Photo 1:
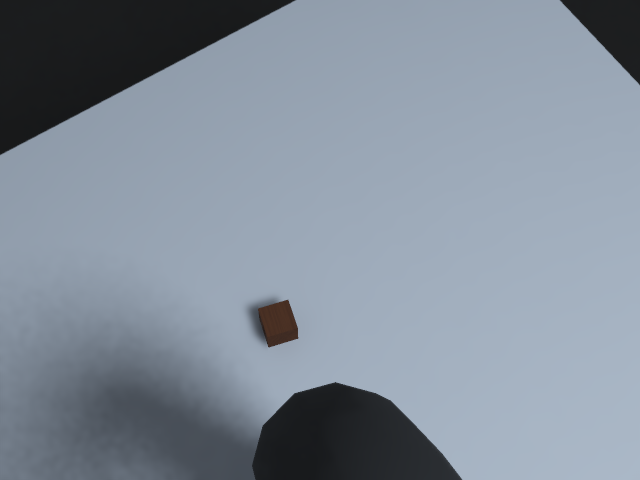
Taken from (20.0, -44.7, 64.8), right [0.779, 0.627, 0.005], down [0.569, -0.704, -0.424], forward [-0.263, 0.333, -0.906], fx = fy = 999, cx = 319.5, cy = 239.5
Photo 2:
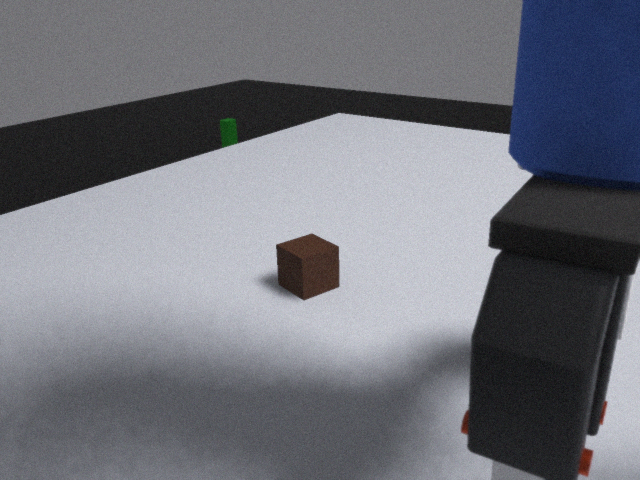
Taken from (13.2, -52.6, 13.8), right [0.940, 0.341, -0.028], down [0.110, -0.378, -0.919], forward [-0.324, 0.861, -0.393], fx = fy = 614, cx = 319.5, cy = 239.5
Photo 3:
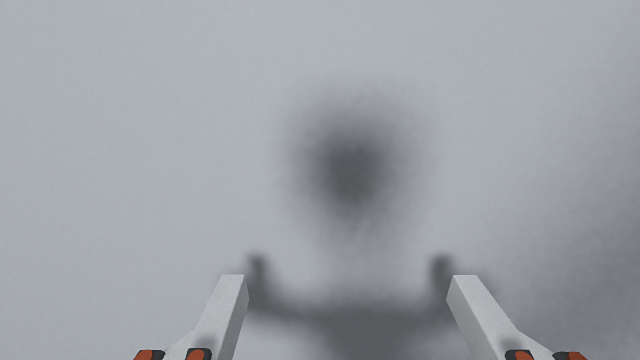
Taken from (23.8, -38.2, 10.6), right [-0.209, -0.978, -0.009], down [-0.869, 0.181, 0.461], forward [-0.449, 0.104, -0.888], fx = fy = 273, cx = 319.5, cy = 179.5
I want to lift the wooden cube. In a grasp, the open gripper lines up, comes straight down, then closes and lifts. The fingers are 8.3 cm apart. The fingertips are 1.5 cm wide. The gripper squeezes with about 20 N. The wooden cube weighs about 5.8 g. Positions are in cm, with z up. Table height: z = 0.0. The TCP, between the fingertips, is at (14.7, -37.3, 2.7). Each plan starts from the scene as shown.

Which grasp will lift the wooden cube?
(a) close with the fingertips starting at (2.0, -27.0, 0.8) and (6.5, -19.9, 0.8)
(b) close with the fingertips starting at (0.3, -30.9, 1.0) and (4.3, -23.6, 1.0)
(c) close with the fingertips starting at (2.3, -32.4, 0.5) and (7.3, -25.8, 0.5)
(b)

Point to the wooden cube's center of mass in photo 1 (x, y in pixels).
(278, 323)

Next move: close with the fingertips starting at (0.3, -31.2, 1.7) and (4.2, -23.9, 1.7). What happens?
It's held firmly, and lifts cleanly.

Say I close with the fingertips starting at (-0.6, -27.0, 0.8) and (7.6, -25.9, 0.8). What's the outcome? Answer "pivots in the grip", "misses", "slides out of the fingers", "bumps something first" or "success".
slides out of the fingers

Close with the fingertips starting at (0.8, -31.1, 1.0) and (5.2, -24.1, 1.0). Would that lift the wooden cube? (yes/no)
yes

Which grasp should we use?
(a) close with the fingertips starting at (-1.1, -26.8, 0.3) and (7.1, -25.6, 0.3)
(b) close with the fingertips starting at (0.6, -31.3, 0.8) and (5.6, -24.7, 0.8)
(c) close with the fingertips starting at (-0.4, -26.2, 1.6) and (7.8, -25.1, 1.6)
(b)

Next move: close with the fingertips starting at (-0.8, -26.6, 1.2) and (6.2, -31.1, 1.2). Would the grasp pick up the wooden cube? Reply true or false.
true
